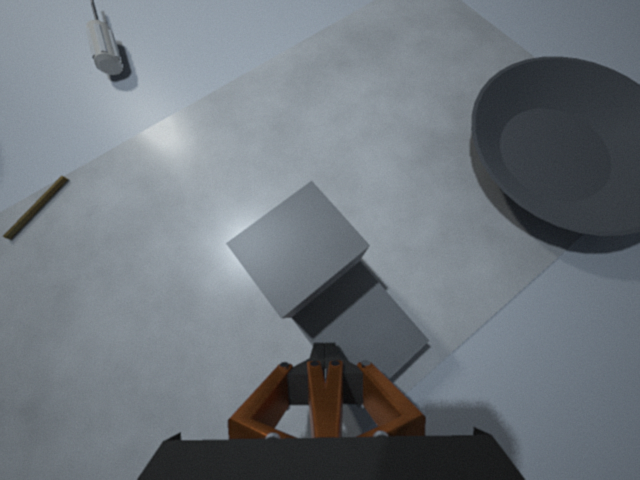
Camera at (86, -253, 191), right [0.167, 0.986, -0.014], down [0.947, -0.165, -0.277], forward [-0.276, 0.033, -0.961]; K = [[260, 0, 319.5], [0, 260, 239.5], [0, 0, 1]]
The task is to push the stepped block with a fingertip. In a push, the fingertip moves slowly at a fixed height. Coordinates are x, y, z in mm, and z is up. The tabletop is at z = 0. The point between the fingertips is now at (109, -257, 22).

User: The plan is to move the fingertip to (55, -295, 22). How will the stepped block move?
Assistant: It slides, and turns clockwise by about 40° (seen from above).

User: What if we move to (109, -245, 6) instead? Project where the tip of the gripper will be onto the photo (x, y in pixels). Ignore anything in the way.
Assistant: (341, 348)

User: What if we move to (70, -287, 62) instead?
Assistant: (249, 292)

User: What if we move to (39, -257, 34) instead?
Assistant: (305, 238)
